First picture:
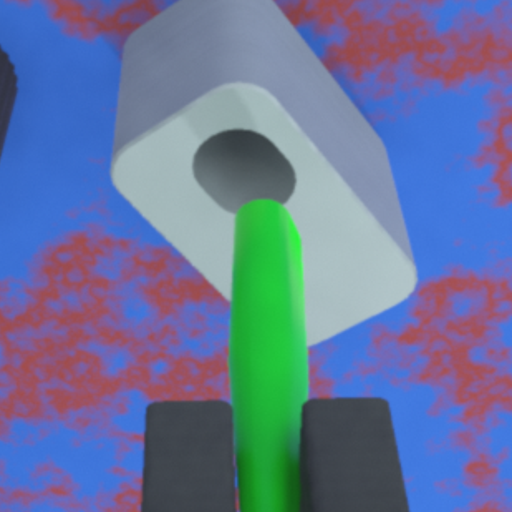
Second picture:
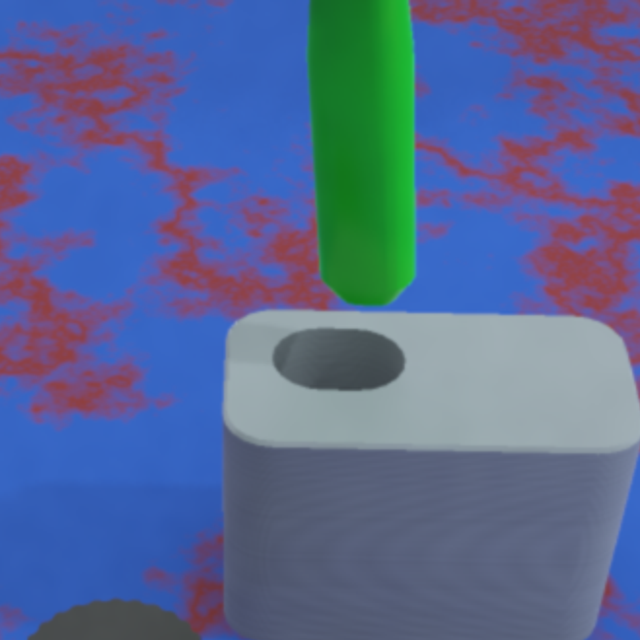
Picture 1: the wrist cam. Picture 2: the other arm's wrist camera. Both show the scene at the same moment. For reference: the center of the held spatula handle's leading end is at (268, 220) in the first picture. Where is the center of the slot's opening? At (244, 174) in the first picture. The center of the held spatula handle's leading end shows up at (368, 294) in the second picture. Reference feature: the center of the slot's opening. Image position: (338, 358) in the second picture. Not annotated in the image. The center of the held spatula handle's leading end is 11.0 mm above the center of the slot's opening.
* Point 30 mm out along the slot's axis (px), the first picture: (251, 283)
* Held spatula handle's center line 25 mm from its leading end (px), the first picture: (268, 309)
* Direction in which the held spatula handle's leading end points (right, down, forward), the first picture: [0.07, -0.56, 0.83]
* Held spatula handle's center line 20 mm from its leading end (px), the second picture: (364, 179)
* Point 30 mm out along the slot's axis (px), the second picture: (349, 191)
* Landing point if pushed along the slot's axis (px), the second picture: (363, 352)
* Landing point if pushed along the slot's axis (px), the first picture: (264, 183)

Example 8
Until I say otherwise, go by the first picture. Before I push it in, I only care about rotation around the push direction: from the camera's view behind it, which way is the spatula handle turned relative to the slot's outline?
Clockwise

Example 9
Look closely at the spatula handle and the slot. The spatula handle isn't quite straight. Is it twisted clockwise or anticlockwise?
clockwise

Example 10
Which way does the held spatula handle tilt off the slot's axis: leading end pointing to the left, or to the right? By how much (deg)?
3 deg right

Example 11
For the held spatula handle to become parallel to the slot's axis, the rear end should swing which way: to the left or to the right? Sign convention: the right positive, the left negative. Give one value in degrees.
3

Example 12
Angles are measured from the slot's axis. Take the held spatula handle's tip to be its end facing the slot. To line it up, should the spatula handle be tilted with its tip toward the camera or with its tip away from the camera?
Tilt it 5° with its tip toward the camera.

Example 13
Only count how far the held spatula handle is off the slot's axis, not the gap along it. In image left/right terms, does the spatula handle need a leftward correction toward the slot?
Yes

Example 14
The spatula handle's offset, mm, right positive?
3.7 mm

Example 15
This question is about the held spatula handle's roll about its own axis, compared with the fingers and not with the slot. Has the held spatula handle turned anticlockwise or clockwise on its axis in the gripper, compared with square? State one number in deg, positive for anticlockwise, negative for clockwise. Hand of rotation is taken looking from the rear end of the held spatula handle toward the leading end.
22

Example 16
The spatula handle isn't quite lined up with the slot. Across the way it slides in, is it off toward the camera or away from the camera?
away

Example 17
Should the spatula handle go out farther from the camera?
No
